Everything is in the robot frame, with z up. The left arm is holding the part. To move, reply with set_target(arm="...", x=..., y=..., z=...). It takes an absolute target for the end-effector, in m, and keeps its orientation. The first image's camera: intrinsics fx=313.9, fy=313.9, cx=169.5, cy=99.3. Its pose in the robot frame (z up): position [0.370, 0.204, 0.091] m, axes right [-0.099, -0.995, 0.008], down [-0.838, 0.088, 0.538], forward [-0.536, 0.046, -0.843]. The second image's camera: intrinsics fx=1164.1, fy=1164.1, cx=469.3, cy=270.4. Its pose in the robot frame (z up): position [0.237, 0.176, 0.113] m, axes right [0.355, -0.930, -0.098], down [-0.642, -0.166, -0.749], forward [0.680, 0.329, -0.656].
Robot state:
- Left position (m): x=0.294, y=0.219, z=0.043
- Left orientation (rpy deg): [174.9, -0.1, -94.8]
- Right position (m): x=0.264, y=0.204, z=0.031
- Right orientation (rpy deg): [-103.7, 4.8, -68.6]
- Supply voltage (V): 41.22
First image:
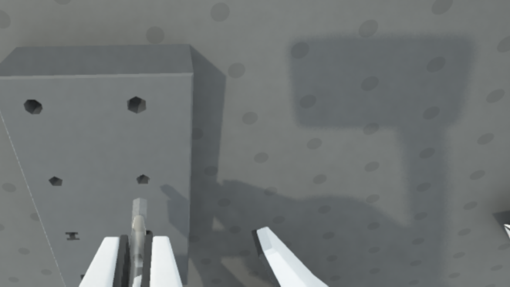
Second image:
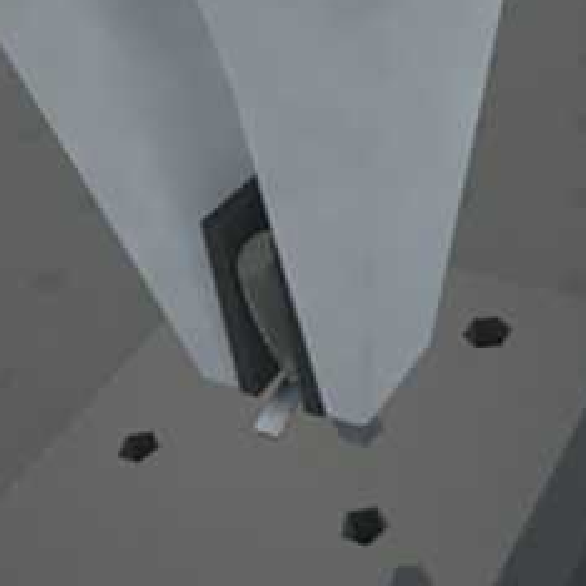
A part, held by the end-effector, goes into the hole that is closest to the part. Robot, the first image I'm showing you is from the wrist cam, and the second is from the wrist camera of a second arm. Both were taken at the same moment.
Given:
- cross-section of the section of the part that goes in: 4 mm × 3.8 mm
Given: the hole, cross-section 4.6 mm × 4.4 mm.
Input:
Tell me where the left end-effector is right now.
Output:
x=0.294, y=0.219, z=0.043
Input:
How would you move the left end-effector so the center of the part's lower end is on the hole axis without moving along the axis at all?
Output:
set_target(arm="left", x=0.291, y=0.219, z=0.043)
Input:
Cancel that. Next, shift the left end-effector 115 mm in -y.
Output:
set_target(arm="left", x=0.294, y=0.104, z=0.043)
